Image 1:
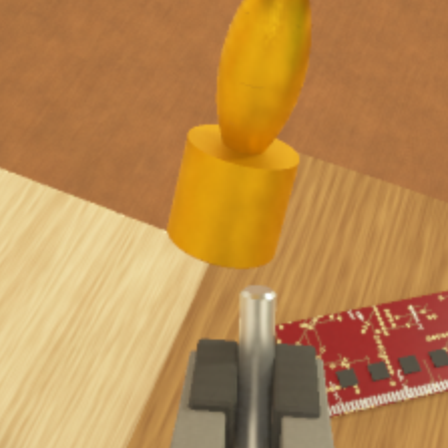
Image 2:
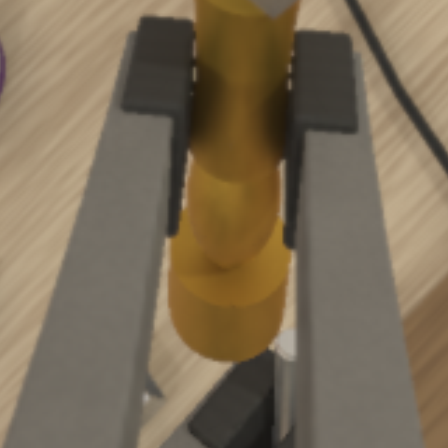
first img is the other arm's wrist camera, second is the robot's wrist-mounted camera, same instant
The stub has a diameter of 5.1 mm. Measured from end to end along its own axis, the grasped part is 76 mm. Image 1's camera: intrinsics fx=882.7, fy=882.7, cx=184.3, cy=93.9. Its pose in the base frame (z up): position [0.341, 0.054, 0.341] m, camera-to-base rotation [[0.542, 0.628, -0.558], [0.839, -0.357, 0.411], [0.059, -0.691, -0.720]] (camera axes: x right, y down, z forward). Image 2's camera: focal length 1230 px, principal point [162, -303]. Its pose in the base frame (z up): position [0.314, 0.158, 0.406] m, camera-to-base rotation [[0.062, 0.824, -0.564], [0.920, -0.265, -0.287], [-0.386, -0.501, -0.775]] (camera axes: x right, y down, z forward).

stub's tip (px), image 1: [258, 289]
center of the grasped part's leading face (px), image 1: [220, 241]
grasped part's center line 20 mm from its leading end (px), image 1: [254, 102]
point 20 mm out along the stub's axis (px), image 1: [264, 151]
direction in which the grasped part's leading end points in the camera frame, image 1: [-0.20, 0.94, 0.29]
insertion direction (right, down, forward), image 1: [-0.03, 0.99, 0.12]
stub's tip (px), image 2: [294, 341]
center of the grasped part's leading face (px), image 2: [226, 304]
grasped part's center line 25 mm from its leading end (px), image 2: [233, 195]
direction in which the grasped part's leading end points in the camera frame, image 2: [0.00, 0.80, 0.60]
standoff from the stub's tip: 8.9 mm
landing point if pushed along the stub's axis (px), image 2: [226, 354]
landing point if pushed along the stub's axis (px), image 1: [218, 305]
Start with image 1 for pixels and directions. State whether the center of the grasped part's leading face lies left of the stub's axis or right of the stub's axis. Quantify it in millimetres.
5.5 mm left
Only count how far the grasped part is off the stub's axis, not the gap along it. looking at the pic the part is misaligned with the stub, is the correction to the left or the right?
to the right
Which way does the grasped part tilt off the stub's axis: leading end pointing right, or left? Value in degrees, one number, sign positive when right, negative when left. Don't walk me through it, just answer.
-11
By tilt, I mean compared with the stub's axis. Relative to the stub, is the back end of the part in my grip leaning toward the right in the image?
Yes
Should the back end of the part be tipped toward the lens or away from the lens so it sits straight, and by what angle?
Away from the lens, 9°
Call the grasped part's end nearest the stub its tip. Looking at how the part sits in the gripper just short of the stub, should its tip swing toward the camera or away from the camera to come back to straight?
Its tip should swing 9° toward the camera.
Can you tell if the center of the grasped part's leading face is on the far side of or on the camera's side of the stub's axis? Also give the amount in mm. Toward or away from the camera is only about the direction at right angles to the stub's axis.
7.3 mm to the camera's side
